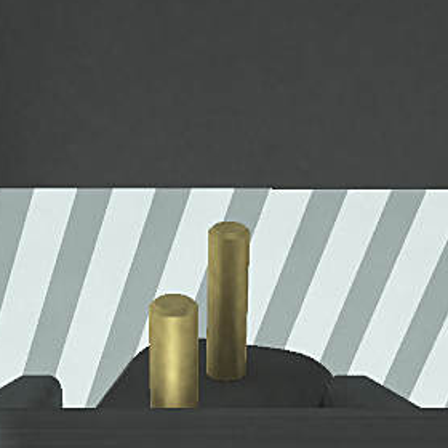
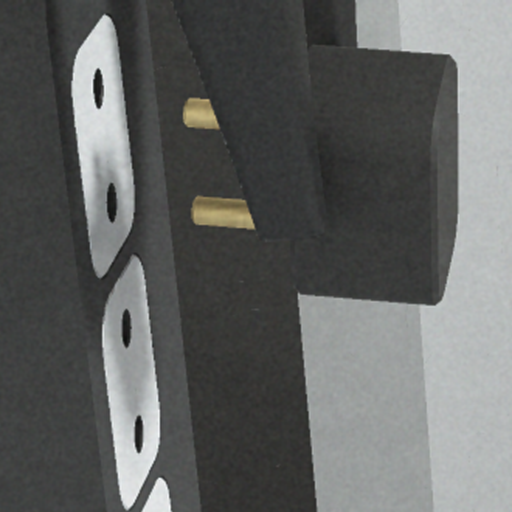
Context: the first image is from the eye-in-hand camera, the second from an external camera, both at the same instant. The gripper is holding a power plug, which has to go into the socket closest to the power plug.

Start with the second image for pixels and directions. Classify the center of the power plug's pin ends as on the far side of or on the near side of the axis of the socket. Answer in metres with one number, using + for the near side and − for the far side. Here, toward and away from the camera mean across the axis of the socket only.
+0.0051
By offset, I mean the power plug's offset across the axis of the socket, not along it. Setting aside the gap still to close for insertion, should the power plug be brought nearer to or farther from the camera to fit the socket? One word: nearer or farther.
farther
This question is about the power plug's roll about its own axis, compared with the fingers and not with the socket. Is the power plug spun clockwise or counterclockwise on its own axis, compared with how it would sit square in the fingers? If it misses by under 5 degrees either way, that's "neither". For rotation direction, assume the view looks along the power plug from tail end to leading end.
counterclockwise
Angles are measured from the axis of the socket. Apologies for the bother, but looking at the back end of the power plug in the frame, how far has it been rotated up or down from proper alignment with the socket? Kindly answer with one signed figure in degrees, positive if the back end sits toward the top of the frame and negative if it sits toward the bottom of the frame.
-5°
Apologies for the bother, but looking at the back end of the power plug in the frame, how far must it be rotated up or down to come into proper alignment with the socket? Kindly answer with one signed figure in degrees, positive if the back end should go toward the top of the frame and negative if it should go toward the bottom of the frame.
+5°
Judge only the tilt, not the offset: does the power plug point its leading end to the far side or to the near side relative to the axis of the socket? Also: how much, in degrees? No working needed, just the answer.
2 degrees to the near side
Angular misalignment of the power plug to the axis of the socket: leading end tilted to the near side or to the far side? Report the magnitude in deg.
2 degrees to the near side
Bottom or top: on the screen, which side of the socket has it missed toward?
bottom
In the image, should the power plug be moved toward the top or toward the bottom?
Top
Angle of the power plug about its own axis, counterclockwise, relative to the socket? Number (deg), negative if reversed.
+16
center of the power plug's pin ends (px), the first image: (203, 261)
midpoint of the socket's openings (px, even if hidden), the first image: (268, 103)
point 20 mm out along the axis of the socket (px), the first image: (261, 316)
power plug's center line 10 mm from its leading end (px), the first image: (202, 354)
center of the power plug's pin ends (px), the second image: (189, 161)
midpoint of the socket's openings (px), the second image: (105, 146)
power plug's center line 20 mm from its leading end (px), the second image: (317, 171)
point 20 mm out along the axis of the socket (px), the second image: (230, 144)
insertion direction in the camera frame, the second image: [-0.98, -0.01, 0.18]
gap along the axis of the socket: 0.0147 m
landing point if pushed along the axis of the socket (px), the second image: (97, 162)
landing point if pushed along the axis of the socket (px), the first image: (204, 102)
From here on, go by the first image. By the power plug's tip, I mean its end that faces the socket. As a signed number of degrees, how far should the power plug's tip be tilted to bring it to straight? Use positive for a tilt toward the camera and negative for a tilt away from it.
-5°
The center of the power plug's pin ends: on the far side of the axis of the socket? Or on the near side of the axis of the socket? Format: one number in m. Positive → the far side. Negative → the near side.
+0.0003
